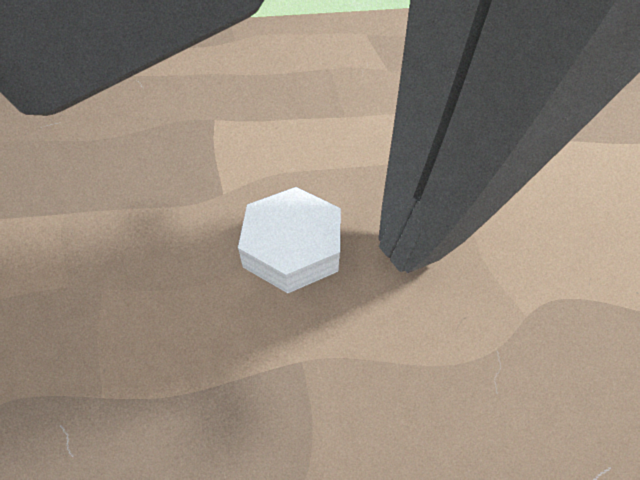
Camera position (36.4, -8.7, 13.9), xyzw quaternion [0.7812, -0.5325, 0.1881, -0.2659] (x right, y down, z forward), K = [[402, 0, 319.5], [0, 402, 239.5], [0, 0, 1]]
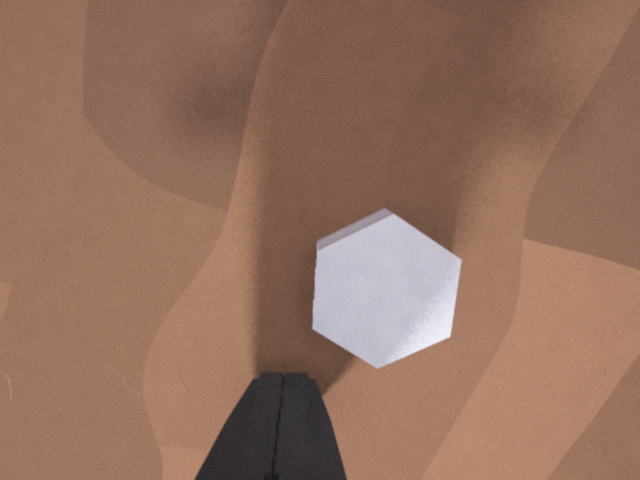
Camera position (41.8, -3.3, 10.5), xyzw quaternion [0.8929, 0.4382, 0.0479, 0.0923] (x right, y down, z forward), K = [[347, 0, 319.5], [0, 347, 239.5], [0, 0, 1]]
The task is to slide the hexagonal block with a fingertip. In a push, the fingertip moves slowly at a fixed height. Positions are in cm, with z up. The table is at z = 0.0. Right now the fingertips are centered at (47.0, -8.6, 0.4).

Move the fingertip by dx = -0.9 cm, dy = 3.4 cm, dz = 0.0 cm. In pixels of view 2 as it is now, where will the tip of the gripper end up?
(351, 316)

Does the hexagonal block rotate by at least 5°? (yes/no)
no

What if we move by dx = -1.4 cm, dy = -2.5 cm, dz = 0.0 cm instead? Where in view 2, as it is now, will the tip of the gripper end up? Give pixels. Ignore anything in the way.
(199, 408)
